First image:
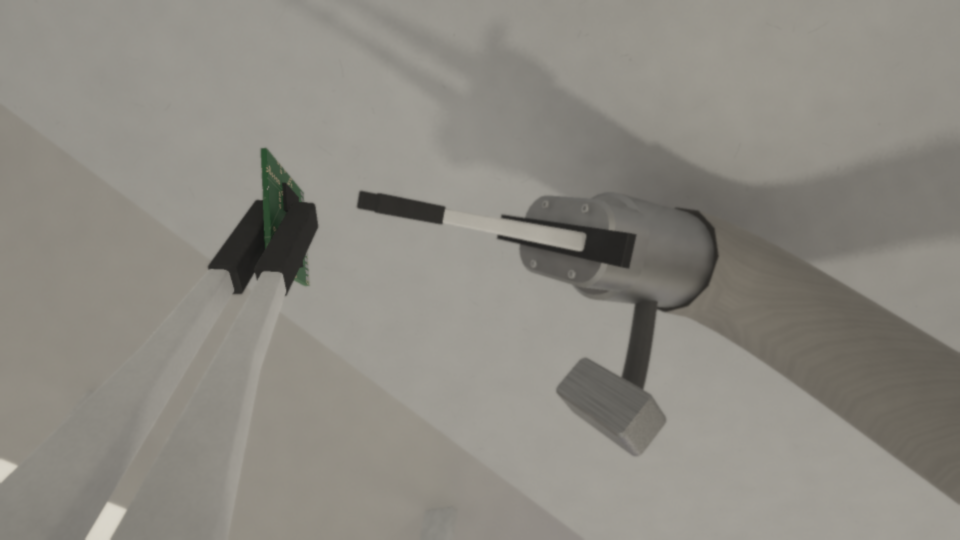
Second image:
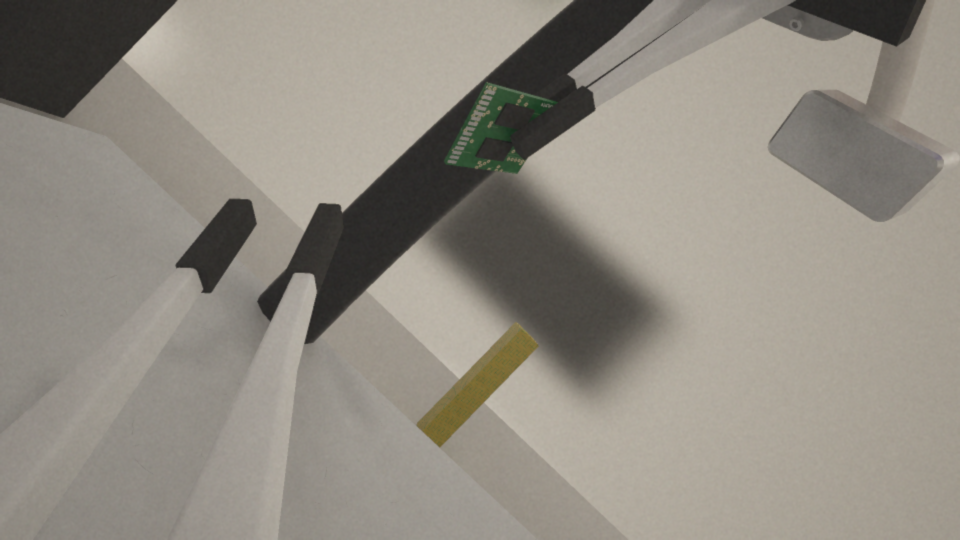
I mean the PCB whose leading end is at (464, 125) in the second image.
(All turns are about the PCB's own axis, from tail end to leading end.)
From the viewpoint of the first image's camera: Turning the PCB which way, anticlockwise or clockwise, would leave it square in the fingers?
Clockwise
